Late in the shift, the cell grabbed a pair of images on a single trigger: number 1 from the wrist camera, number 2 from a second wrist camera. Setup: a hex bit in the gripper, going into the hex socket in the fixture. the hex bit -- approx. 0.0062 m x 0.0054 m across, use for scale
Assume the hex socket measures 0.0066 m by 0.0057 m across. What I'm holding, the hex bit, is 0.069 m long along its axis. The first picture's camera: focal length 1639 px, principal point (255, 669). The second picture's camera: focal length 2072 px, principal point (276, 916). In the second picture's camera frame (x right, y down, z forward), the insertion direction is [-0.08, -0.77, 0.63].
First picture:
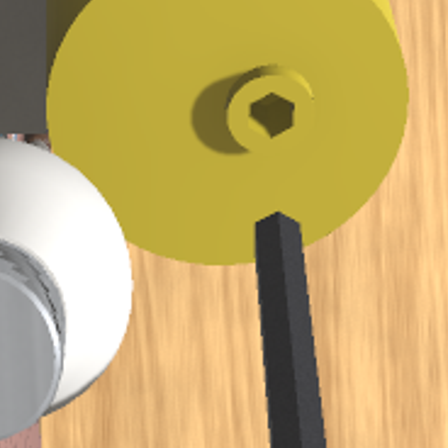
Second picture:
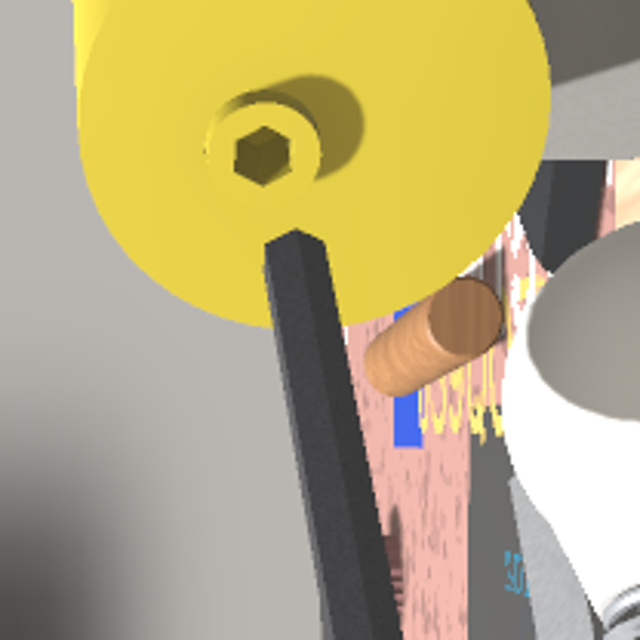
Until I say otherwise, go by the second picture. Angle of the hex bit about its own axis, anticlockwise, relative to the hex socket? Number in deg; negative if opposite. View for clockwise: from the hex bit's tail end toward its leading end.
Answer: 0

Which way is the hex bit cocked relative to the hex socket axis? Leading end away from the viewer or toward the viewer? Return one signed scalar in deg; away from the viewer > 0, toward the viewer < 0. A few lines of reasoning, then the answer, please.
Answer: If it were straight, the hex bit would be seen about 34° from end-on
It's seen about 39° from end-on
Its tail end leans 39 - 34 = 5° away from the viewer, so its leading end points toward the viewer
Answer: -5

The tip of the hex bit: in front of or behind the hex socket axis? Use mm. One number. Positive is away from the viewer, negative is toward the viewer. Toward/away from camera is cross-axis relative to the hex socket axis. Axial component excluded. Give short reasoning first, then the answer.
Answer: The second picture: leading end at (293, 254), hex socket at (263, 156)
The first picture: leading end at (276, 232), hex socket at (271, 115)
Let g be the gap along the axis, d the offset away from the second picture's camera, and s the offset to the right in the second picture
s ≈ 1.4 mm
In the second picture it looks 8.5 mm out along the axis: 0.52 g + 0.86 d - 0.01 s = 8.5
In the first picture it looks 13.2 mm out along the axis: 0.54 g - 0.84 d - 0.01 s = 13.2
Solving: g = 20.5 mm, d = -2.5 mm
Answer: -2.5

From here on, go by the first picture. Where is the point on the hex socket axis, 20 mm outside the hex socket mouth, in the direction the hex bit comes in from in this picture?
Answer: (285, 210)

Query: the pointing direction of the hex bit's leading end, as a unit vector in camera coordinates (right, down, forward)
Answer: [-0.04, -0.71, 0.70]

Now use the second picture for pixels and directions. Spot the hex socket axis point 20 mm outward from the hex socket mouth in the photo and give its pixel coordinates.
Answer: (280, 275)

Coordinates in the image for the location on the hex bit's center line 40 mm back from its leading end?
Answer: (354, 582)

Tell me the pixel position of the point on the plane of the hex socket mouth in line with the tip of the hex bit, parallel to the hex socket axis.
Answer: (275, 131)

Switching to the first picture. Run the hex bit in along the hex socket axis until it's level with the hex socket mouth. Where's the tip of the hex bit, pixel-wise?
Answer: (262, 134)

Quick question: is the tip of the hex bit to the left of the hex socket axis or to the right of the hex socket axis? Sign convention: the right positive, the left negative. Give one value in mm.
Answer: -1.5

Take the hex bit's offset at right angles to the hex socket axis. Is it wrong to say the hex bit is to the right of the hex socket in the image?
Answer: Yes

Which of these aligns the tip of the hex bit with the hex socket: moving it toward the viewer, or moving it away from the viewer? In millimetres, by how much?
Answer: toward, 2.5 mm
